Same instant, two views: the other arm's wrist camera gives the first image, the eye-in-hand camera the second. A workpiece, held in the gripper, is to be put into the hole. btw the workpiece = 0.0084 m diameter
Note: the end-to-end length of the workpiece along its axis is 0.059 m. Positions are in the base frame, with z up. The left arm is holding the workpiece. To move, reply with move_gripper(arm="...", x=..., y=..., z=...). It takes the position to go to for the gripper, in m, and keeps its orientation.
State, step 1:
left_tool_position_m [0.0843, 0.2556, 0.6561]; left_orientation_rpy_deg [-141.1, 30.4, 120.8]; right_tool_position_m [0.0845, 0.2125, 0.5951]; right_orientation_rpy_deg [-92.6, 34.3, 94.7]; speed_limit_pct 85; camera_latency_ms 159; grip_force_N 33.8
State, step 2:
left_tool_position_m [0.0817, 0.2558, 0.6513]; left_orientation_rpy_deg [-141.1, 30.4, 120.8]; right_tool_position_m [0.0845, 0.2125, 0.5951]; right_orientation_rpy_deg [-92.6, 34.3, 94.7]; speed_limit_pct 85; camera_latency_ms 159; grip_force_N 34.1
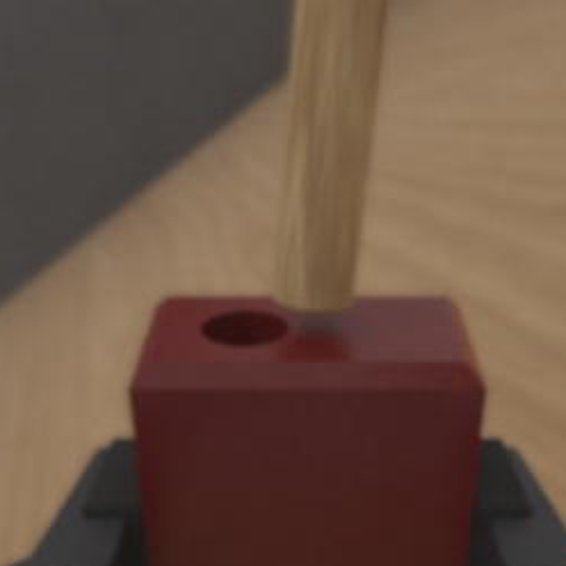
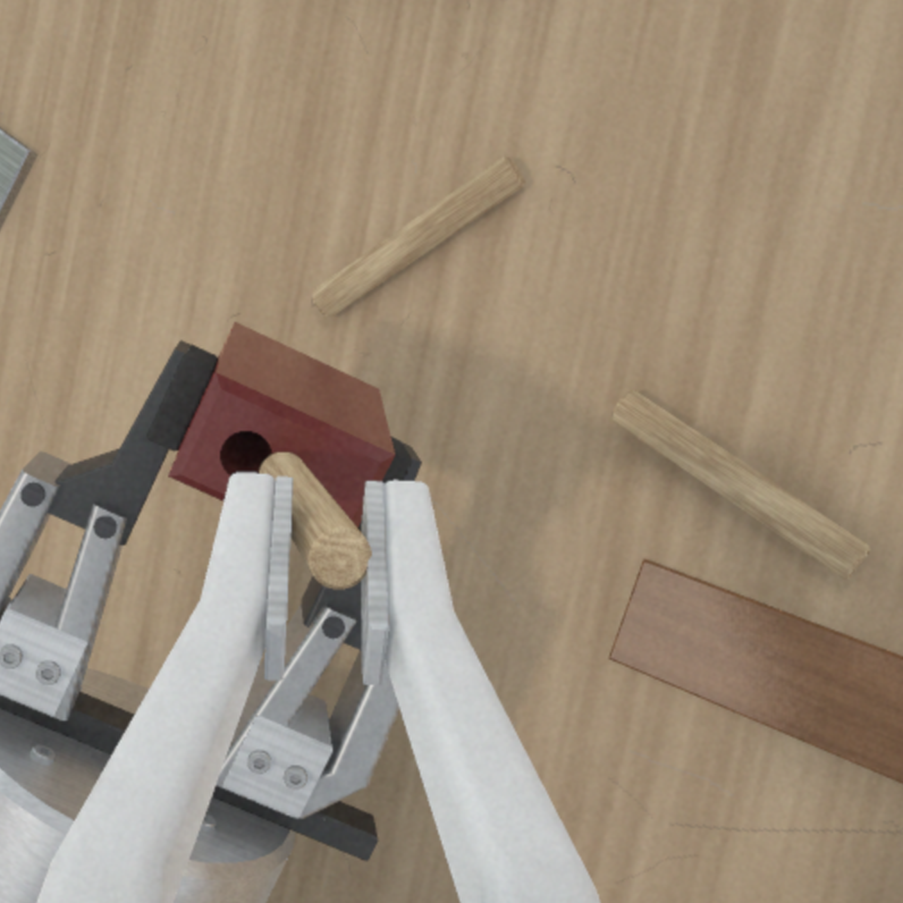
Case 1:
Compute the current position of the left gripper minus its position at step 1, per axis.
[-0.0026, 0.0002, -0.0048]
